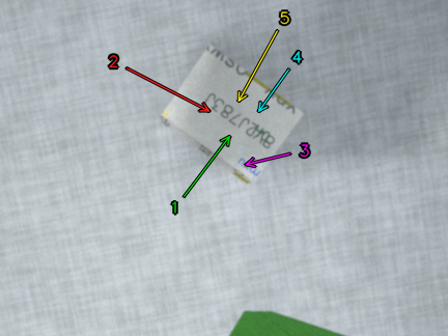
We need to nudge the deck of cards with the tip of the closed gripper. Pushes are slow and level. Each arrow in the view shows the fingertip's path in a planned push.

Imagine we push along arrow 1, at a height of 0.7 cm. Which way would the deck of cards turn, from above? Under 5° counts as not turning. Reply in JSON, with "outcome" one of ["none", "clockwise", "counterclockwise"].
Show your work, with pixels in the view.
The push goes from (183, 196) to (229, 136).
In the view, it goes mostly up.
The center of mass is at (229, 117).
The push's line passes right of the center of mass.
Pushing up, right of the center of mass, turns it counterclockwise.
Answer: {"outcome": "counterclockwise"}
